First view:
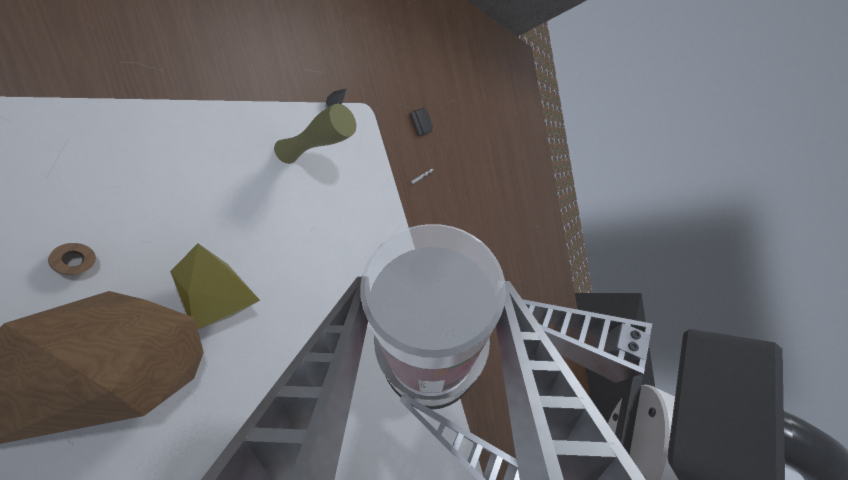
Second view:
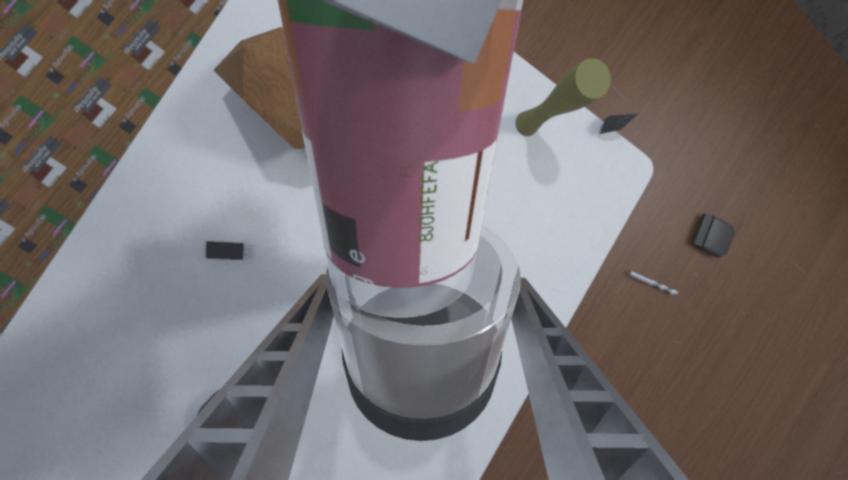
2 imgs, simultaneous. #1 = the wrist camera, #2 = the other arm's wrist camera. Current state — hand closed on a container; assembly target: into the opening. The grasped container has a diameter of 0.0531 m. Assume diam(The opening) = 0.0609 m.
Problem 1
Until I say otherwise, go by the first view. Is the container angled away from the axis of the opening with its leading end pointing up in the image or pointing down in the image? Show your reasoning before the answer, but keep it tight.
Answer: Leading end at (431, 349)
50 mm back along its center line: (431, 324)
If it were straight, that would be at (432, 327)
The difference has a component of 3.4 px up in the image
At about 2.02 px/mm, that's 3.4 / 2.02 = 1.7 mm
Its tail end leans asin(1.7 / 50) = 2° that way, so its leading end points down in the image
Answer: down

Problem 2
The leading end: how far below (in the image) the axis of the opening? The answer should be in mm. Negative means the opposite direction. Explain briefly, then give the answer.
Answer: Leading end at (431, 349), opening at (431, 336)
Gap along the axis ≈ 1.0 mm
Pushed straight in, it lands at (431, 350)
Its miss has a component of 14.2 px down in the image
Scale that way ≈ 1.6 px/mm
Offset = 14.2 / 1.6 = 8.9 mm
Answer: 8.9

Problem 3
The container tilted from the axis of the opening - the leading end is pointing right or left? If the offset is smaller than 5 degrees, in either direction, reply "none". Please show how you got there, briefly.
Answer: Leading end at (431, 349)
50 mm back along its center line: (431, 324)
If it were straight, that would be at (432, 327)
The difference has a component of 0.5 px left
At about 2.03 px/mm, that's 0.5 / 2.03 = 0.2 mm
Its tail end leans asin(0.2 / 50) = 0° that way
Answer: none
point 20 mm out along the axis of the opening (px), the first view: (432, 327)
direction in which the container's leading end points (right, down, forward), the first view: [0.00, 0.53, 0.85]
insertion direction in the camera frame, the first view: [0.00, 0.51, 0.86]
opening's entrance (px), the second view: (423, 261)
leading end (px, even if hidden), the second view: (402, 265)
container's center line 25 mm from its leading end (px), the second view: (402, 209)
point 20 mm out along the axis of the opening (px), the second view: (424, 219)
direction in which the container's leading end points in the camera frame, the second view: [-0.05, 0.79, 0.61]
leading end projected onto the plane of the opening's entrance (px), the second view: (402, 267)
